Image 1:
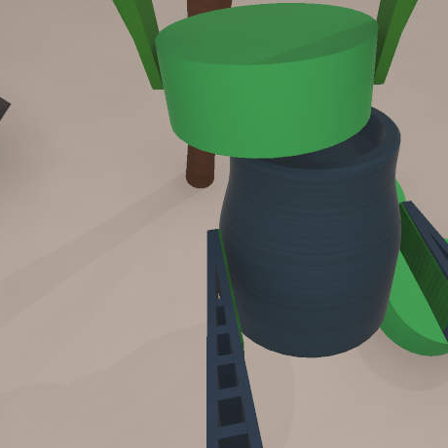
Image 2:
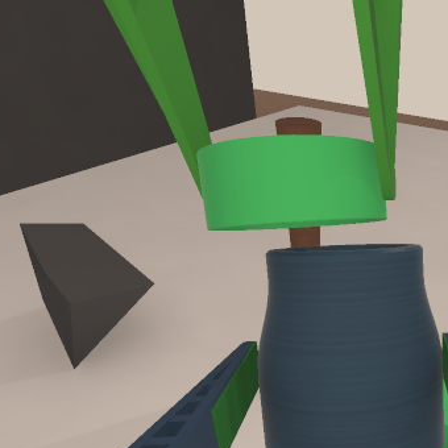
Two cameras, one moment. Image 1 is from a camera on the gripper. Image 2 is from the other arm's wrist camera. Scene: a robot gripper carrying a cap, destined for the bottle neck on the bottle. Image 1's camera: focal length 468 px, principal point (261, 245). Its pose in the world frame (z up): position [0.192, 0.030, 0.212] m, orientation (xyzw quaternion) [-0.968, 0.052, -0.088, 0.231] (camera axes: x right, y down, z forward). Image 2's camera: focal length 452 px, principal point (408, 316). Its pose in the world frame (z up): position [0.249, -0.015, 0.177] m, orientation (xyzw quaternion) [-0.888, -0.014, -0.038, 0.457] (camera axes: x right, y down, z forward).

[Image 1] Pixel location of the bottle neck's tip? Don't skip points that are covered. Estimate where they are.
(313, 127)
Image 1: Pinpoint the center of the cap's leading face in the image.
(269, 111)
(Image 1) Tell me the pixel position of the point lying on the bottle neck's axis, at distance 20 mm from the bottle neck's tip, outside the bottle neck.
(316, 58)
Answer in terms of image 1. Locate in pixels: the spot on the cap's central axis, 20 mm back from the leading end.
(265, 35)
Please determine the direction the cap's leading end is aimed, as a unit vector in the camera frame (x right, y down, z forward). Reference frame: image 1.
[0.06, 0.78, 0.63]
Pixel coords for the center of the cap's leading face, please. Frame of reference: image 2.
(301, 225)
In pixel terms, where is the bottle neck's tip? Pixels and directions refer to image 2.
(345, 247)
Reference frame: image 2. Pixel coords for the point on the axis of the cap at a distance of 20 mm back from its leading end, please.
(294, 159)
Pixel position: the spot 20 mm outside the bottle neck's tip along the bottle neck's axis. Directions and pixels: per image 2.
(342, 184)
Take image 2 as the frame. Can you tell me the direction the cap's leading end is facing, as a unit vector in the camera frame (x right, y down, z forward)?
[0.07, 0.98, 0.18]
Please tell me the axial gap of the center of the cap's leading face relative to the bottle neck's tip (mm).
8 mm
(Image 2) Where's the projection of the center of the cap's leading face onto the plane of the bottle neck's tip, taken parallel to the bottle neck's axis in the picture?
(302, 249)
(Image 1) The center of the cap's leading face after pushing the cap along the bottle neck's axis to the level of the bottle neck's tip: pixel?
(270, 136)
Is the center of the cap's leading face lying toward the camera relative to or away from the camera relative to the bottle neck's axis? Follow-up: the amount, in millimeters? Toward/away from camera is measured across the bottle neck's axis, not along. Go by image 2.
0 mm
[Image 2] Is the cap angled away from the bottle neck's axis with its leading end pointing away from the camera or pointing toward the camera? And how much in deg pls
toward, 1.2°
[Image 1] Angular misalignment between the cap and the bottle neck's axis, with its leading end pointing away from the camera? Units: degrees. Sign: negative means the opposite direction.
-0.5
